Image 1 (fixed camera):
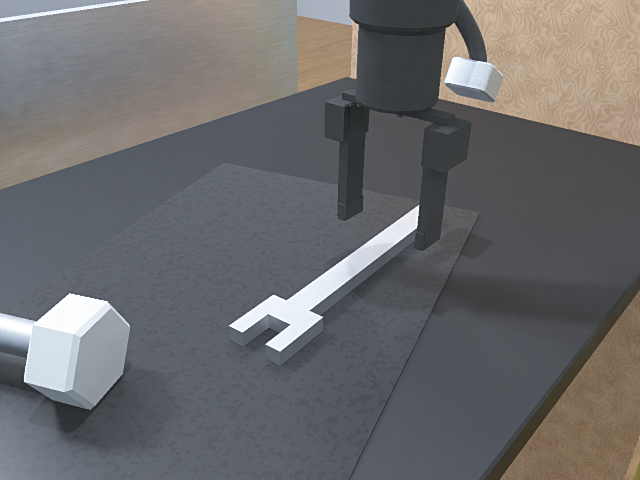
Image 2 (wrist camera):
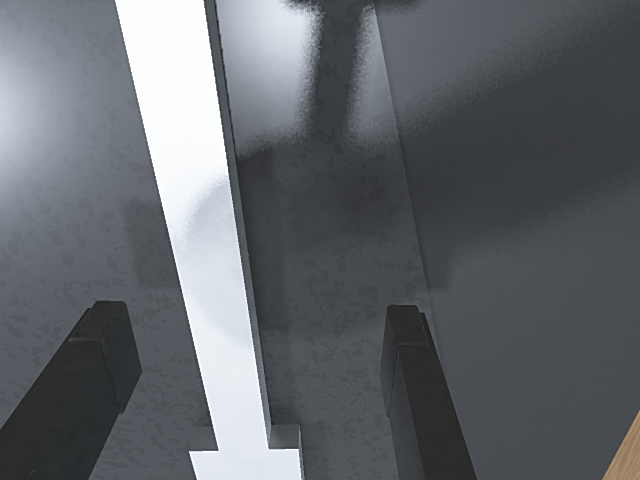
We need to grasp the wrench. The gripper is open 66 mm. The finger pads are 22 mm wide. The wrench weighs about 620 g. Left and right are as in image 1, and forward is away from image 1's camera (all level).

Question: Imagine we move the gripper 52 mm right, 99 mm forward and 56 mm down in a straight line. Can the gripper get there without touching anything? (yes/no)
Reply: no
